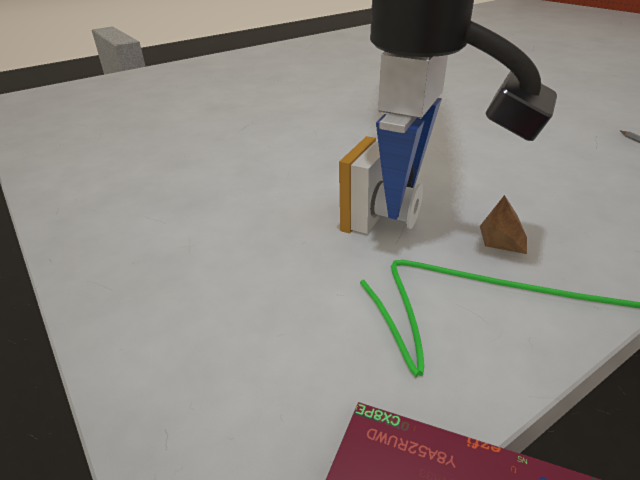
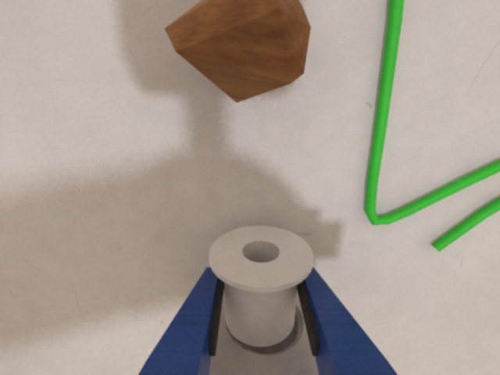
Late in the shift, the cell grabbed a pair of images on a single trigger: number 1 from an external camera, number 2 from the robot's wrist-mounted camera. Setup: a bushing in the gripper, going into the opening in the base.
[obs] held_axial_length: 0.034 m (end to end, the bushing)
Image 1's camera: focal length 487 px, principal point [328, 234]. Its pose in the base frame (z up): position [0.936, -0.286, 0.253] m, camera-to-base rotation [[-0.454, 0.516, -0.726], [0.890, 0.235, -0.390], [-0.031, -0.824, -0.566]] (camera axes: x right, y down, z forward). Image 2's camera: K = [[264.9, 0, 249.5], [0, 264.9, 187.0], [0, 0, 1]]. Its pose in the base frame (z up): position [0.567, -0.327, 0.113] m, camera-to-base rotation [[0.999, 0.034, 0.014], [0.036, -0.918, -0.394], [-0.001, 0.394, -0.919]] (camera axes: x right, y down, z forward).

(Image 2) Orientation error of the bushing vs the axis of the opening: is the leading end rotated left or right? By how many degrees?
2° right
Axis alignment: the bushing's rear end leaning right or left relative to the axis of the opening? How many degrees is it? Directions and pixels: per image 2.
2° left
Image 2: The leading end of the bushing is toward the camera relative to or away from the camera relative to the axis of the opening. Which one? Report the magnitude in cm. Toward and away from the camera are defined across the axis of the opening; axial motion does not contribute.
0.07 cm toward
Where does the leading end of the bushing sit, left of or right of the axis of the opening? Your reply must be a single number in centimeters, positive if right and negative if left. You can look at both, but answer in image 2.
-0.21
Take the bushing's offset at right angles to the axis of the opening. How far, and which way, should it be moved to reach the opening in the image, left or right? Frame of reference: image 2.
2.1 mm right
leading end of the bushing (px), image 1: [380, 198]
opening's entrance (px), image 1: [377, 199]
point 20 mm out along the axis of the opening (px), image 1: [398, 203]
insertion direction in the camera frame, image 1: [-0.89, -0.23, 0.39]
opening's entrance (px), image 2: [264, 317]
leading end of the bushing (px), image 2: [259, 315]
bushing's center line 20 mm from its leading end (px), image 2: [260, 278]
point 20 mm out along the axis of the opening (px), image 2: [267, 282]
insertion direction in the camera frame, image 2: [-0.04, 0.92, 0.39]
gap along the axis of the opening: 0.18 cm
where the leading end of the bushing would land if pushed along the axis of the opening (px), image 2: [259, 318]
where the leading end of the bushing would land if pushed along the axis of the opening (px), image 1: [378, 197]
